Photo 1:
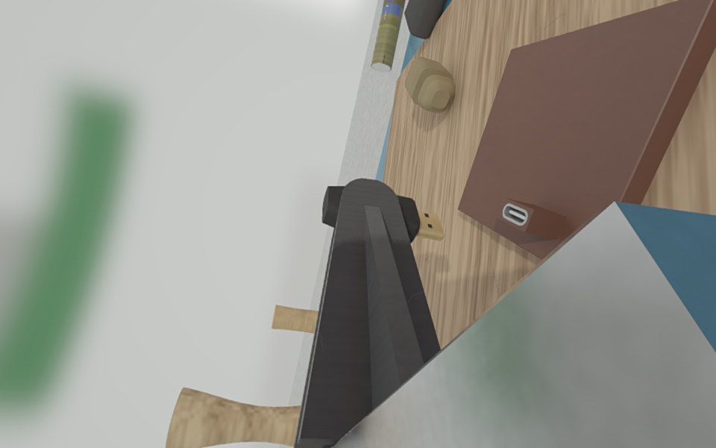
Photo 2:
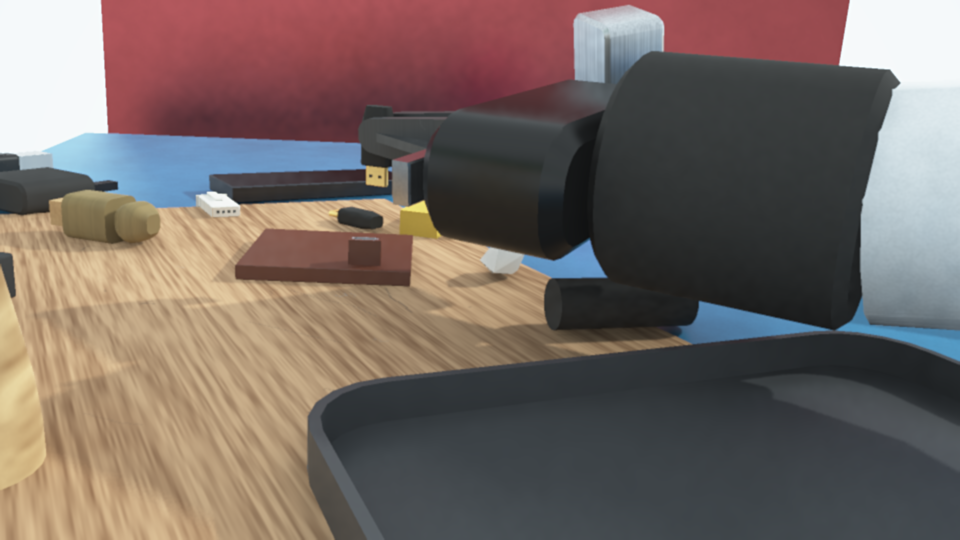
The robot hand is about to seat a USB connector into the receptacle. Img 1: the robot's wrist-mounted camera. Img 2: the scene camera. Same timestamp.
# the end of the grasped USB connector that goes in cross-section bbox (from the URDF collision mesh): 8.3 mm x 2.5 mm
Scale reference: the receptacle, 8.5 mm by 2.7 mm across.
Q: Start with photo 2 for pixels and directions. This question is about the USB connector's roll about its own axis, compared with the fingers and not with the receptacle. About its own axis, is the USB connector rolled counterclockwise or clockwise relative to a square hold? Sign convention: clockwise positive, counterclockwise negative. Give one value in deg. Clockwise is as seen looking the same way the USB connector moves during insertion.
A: -9.0

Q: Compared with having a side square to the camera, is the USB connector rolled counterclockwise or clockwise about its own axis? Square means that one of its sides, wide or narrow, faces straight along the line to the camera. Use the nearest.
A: clockwise

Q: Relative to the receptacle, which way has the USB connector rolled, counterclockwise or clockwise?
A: clockwise

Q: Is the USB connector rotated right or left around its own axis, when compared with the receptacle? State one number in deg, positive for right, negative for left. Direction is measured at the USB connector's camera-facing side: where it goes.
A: -25.3

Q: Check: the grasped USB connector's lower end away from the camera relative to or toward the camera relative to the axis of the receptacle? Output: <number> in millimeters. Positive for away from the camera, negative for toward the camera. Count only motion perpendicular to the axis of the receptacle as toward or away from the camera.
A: -6.4

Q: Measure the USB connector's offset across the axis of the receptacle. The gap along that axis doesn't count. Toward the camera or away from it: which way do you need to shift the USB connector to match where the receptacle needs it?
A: Away
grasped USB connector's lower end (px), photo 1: (439, 227)
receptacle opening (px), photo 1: (514, 214)
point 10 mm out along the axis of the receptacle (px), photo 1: (479, 206)
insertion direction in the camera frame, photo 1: [0.96, 0.19, 0.21]
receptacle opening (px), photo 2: (365, 238)
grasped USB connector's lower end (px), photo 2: (376, 185)
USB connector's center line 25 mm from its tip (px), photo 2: (378, 112)
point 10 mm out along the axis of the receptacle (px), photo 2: (366, 211)
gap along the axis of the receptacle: 20.7 mm
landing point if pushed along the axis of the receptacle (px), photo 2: (375, 243)
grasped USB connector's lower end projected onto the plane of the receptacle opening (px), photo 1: (514, 242)
